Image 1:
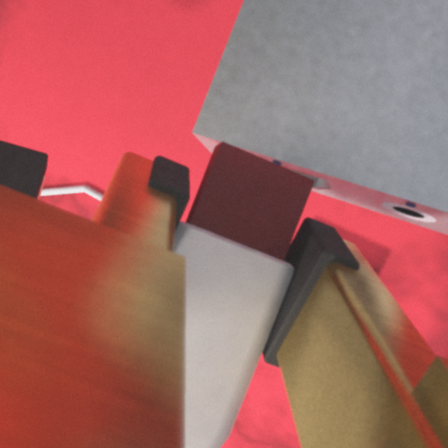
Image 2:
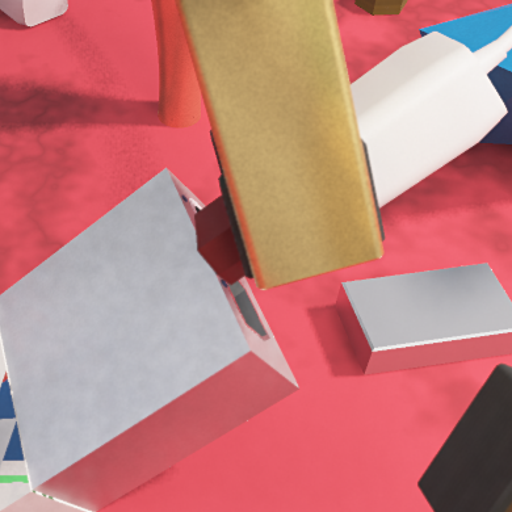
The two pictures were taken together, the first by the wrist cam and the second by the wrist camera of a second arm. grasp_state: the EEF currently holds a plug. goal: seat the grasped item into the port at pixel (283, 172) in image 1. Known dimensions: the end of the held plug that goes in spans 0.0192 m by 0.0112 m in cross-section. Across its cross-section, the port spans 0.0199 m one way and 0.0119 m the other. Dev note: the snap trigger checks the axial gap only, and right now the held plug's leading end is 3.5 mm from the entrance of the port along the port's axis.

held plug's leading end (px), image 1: [261, 163]
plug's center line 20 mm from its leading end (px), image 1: [223, 259]
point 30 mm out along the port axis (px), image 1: [235, 295]
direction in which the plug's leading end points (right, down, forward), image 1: [0.36, -0.93, 0.00]
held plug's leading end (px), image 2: [211, 252]
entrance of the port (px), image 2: [243, 300]
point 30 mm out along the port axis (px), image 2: [361, 222]
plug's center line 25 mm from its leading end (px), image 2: [317, 177]
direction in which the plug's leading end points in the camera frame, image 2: [-0.77, 0.54, 0.34]
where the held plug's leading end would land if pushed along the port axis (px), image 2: [197, 261]
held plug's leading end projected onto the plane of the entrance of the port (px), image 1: [267, 146]
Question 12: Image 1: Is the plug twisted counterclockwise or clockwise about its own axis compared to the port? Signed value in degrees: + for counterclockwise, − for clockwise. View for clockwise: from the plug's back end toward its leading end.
-28
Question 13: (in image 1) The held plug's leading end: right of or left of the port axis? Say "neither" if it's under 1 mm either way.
left
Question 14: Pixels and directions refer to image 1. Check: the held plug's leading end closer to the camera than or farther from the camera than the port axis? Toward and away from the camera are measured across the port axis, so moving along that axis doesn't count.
closer
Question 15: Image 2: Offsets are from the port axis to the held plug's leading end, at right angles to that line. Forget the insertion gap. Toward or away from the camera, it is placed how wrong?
Too much toward the camera
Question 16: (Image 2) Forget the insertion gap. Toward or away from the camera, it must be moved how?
Away from the camera
